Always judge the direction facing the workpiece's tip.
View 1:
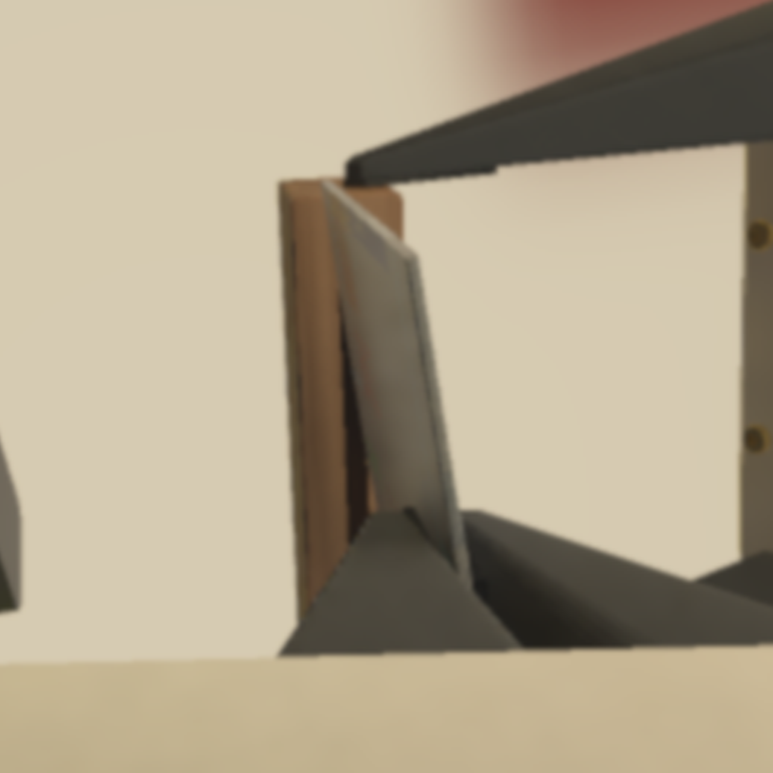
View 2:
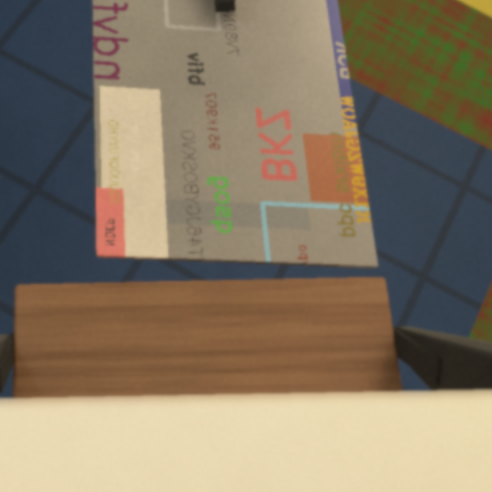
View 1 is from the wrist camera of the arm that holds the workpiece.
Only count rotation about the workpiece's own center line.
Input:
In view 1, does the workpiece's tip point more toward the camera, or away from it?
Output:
Away
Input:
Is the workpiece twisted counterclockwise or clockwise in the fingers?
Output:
Clockwise
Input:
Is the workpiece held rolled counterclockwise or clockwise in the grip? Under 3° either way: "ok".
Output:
Clockwise
